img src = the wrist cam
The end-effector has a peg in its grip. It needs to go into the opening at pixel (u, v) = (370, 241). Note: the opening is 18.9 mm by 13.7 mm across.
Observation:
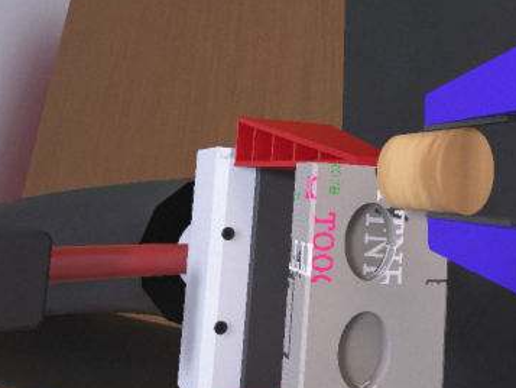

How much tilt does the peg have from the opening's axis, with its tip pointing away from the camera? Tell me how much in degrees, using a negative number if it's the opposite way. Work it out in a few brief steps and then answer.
Tip at [400, 171]
30 mm back along its center line: [461, 170]
If it were straight, that would be at [461, 171]
The difference has a component of 0.0 px toward the camera
At about 4.68 px/mm, that's 0.0 / 4.68 = 0.0 mm
Its tail end leans asin(0.0 / 30) = 0° that way
So: 0
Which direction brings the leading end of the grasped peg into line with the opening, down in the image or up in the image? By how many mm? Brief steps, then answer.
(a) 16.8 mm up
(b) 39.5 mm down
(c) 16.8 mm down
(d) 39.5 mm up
Tip at [400, 171], opening at [370, 241]
Gap along the axis ≈ 18.2 mm
Pushed straight in, it lands at [371, 171]
Its miss has a component of 69.3 px up in the image
Scale that way ≈ 4.12 px/mm
Offset = 69.3 / 4.12 = 16.8 mm
So: c
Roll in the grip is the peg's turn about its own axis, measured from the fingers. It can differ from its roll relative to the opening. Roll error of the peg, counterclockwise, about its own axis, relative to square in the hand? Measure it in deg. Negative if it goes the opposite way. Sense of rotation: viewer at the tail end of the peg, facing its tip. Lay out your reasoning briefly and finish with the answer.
Across its tip, its midline runs from [398, 208] to [402, 135]
Square in the fingers, that would run from [401, 208] to [399, 135]
So it's rolled about 4° clockwise
So: -4
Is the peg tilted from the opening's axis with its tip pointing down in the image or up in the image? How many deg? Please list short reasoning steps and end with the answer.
Tip at [400, 171]
30 mm back along its center line: [461, 170]
If it were straight, that would be at [461, 171]
The difference has a component of 0.5 px up in the image
At about 5.25 px/mm, that's 0.5 / 5.25 = 0.1 mm
Its tail end leans asin(0.1 / 30) = 0° that way
So: 0°
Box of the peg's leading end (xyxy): [376, 135, 423, 208]
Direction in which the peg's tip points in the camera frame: [-0.35, 0.11, 0.93]
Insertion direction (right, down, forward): [-0.35, 0.11, 0.93]
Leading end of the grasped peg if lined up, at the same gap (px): [399, 247]
